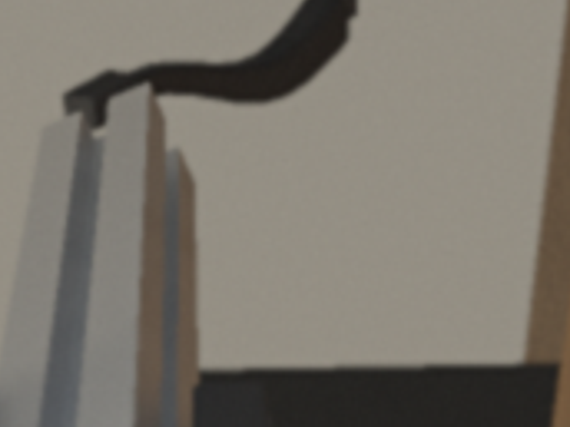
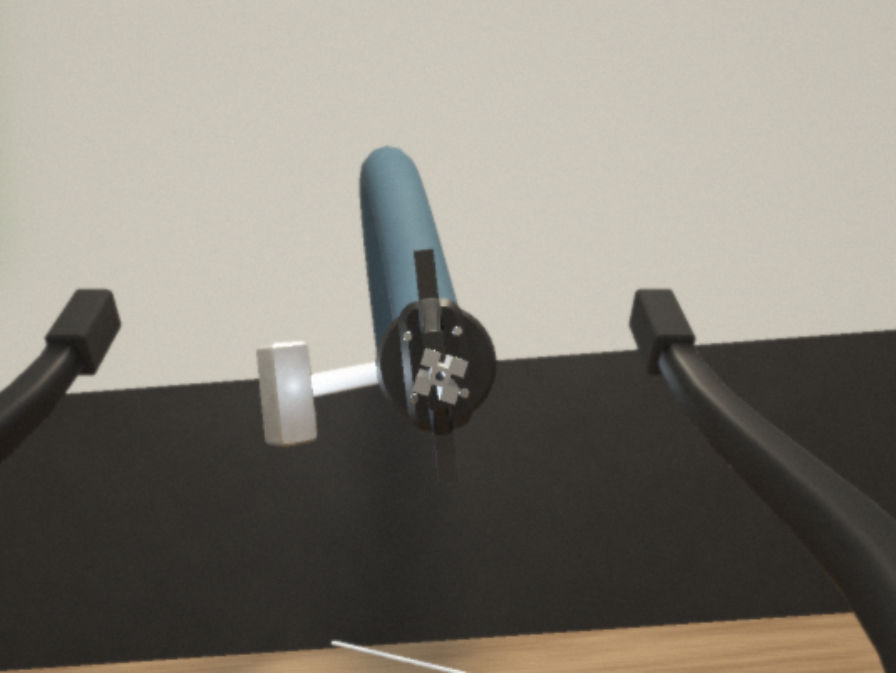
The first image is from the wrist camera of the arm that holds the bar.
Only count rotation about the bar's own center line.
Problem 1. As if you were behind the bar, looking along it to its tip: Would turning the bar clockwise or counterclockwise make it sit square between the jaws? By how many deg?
23.4° clockwise
